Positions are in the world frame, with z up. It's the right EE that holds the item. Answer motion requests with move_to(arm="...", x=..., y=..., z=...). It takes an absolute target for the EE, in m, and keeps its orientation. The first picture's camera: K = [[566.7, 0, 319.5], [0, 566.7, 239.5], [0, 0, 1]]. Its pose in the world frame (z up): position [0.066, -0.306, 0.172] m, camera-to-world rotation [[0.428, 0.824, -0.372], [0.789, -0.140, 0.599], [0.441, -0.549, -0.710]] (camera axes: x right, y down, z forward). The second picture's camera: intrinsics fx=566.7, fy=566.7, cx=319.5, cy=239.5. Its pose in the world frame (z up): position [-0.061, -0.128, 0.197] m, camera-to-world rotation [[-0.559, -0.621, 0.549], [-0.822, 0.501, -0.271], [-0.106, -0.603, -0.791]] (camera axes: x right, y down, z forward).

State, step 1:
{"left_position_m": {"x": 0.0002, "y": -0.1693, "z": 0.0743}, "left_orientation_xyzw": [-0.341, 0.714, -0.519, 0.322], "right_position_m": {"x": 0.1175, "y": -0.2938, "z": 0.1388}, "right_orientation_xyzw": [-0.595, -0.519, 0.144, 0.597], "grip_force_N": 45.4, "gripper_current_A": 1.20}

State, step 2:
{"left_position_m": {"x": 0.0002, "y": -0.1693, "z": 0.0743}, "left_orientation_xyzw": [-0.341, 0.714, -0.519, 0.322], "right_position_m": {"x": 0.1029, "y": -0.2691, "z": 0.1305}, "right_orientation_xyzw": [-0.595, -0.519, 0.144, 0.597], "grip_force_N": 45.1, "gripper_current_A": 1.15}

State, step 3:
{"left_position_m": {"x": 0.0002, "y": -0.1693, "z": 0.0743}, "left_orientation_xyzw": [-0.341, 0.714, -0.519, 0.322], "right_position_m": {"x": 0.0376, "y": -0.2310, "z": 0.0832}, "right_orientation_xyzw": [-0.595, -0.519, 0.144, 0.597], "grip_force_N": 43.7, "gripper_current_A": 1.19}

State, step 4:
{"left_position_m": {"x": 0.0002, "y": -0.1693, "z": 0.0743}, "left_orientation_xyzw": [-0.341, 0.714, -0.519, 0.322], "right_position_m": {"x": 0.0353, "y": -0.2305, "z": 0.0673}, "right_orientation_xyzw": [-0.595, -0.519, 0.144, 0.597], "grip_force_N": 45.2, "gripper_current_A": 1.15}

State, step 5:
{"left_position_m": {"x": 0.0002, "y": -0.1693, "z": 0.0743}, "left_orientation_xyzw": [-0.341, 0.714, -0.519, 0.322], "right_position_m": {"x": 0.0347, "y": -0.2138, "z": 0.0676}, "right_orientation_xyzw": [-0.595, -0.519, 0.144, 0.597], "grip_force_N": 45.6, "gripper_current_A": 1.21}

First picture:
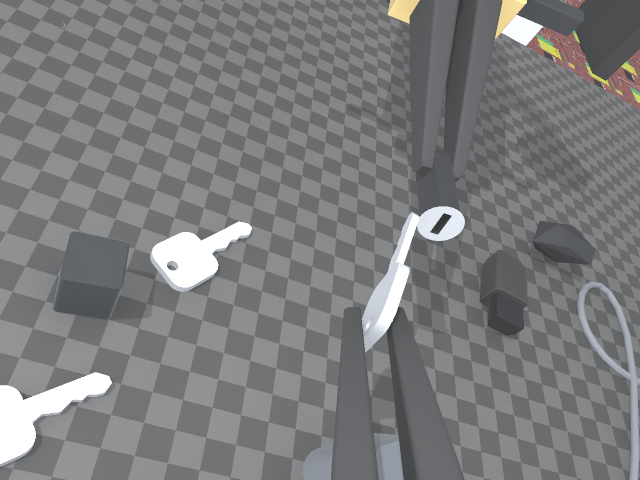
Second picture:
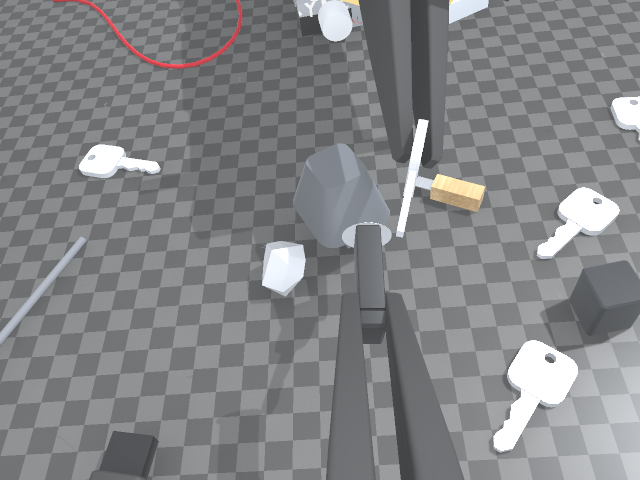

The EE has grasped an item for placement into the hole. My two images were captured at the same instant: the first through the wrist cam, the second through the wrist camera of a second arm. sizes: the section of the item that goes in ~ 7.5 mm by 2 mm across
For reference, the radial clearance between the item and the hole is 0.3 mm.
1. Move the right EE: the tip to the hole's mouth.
move_to(arm="right", x=0.0393, y=-0.2061, z=0.0683)
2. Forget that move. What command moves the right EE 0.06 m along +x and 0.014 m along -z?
move_to(arm="right", x=0.0947, y=-0.2138, z=0.0536)
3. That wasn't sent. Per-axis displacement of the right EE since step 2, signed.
{"x": -0.0682, "y": 0.0553, "z": -0.0629}
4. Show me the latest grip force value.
45.6 N
